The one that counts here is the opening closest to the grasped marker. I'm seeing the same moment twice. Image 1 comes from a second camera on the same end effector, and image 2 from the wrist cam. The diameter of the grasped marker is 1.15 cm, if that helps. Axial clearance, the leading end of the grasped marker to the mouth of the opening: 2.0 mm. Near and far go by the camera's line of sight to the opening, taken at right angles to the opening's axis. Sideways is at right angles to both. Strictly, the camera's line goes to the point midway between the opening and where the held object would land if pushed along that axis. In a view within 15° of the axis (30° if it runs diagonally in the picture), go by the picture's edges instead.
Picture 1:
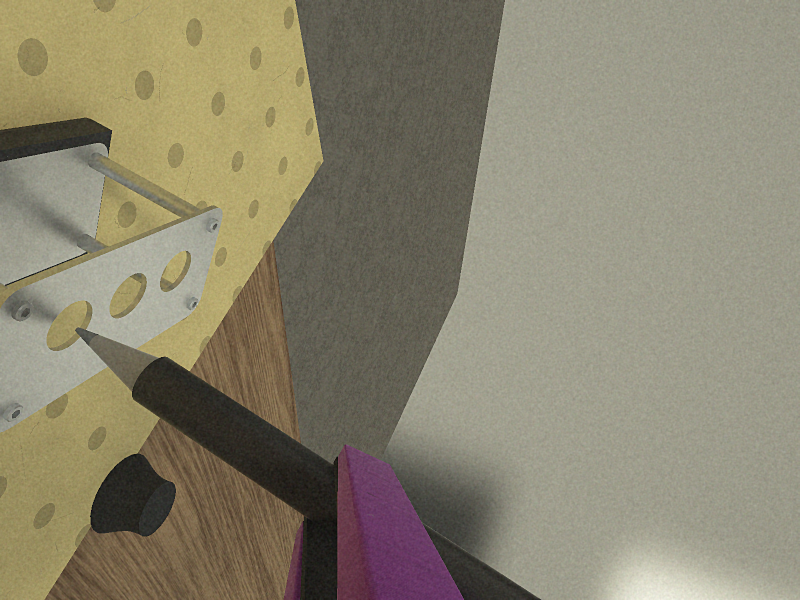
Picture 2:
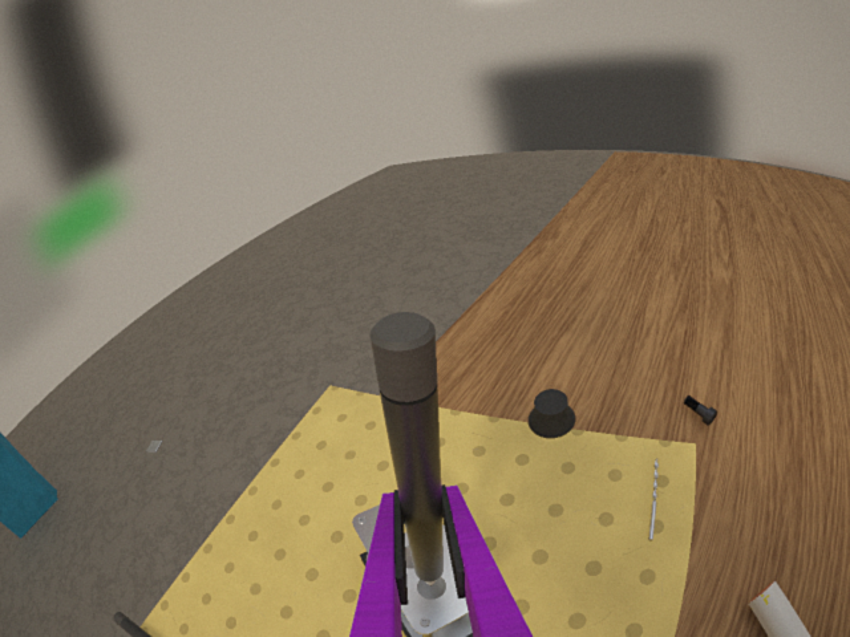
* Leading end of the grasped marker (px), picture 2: (431, 585)
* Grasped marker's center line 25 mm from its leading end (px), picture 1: (160, 384)
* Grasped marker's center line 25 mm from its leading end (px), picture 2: (428, 566)
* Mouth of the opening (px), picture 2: (431, 586)
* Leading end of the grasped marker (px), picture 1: (77, 329)
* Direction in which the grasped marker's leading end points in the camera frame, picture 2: [0.07, 0.82, 0.56]
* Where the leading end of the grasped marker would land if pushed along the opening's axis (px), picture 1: (70, 325)
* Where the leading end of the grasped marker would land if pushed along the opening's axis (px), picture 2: (431, 586)
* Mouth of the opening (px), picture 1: (70, 325)
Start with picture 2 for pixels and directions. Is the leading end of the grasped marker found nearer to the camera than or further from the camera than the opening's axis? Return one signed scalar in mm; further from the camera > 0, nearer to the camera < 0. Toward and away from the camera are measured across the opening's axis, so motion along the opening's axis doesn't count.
-0.2
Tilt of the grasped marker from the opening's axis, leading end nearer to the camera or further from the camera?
Further
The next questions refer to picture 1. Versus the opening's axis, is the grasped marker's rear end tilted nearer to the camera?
Yes
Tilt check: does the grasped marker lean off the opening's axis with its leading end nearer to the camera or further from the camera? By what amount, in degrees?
5° further
